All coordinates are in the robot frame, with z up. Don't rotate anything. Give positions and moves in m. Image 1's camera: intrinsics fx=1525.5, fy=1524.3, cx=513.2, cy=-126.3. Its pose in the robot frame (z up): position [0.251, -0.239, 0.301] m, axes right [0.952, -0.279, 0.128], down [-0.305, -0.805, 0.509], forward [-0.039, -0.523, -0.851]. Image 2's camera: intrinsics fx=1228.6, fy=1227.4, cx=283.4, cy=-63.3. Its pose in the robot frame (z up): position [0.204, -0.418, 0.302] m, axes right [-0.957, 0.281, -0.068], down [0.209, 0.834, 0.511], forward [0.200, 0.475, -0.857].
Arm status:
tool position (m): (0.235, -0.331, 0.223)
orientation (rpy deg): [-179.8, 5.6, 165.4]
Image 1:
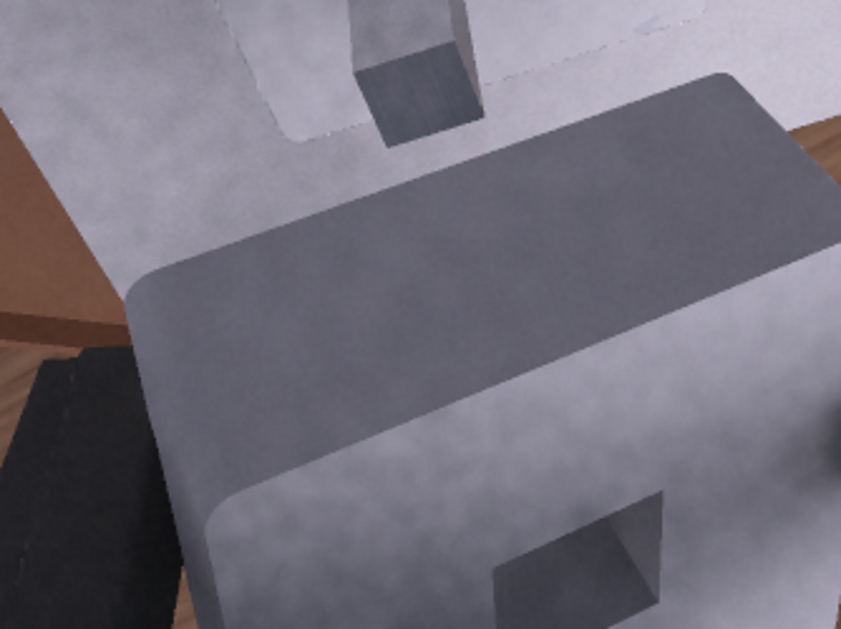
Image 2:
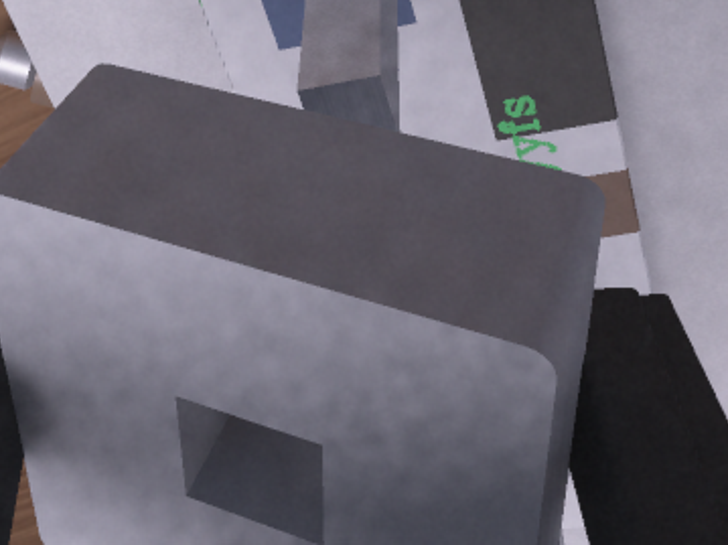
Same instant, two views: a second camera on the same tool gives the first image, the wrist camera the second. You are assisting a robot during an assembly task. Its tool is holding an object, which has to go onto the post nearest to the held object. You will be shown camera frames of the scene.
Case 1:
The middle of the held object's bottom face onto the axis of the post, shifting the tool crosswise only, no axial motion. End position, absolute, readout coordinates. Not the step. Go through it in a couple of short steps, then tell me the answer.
Now at (0.235, -0.331, 0.223)
Move by (0.000, 0.003, 0.000)
x: 0.235 + 0.000 = 0.235
y: -0.331 + 0.003 = -0.328
z: 0.223 + 0.000 = 0.223
Answer: (0.235, -0.328, 0.223)
